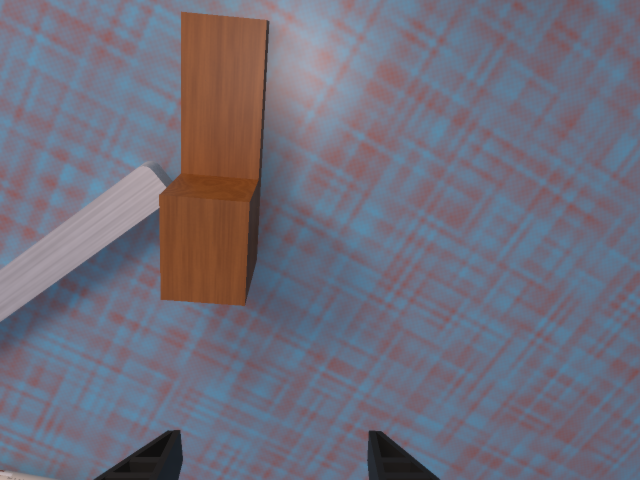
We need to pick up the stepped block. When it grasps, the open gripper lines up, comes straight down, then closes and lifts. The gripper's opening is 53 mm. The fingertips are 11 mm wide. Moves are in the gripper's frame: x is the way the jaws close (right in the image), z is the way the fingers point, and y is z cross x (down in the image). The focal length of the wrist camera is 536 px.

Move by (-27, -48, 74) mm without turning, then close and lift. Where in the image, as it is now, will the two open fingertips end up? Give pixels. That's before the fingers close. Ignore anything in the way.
(145, 208) and (284, 209)

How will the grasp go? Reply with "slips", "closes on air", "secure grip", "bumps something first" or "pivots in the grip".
secure grip
